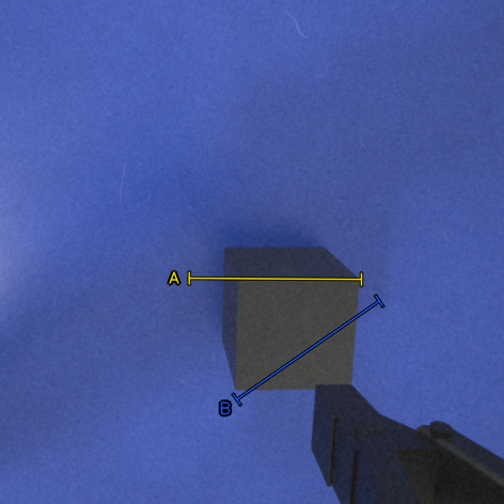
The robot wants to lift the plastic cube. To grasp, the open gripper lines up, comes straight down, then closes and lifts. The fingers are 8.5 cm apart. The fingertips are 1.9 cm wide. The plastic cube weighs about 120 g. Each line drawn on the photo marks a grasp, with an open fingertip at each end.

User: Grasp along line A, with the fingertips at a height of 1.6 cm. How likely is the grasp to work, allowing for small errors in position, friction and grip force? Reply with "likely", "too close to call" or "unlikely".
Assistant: likely
